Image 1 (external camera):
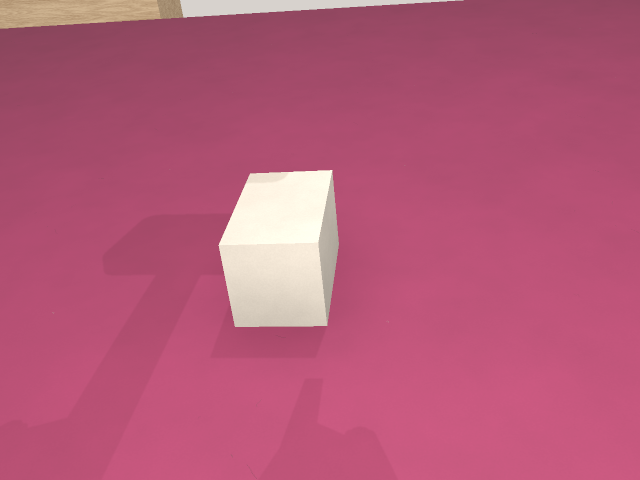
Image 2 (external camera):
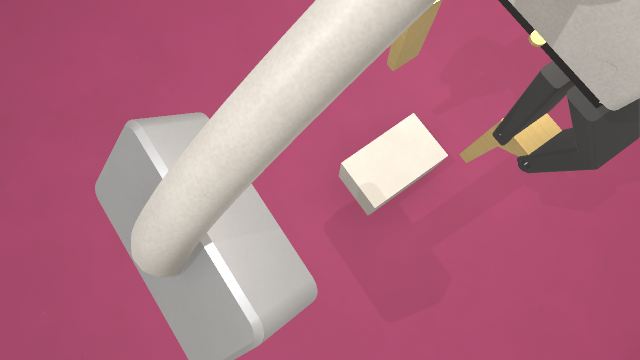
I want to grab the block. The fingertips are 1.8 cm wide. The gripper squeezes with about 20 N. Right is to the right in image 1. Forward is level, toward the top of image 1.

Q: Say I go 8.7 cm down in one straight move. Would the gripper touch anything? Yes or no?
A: No
